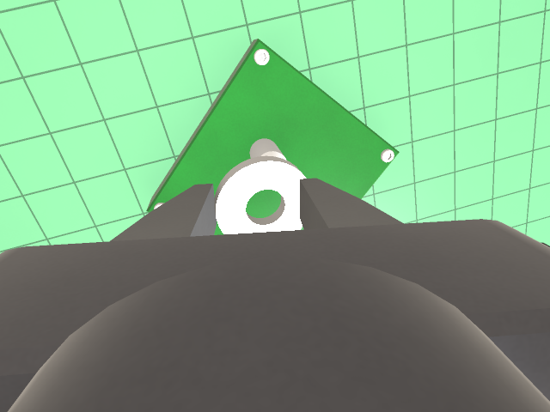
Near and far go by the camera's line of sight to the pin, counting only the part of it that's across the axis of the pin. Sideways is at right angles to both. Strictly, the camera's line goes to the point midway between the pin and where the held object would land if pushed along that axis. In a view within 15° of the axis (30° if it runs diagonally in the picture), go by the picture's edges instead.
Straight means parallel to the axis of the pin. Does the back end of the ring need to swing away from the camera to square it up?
No

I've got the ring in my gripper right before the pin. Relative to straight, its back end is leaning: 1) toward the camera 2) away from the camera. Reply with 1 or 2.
2

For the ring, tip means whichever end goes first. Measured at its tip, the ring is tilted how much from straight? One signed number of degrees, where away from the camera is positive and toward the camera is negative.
-8°

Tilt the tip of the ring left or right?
Right

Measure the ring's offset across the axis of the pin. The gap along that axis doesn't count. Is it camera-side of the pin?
No.

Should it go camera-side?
Yes.

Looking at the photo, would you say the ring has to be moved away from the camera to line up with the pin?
No

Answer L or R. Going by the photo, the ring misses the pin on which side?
L
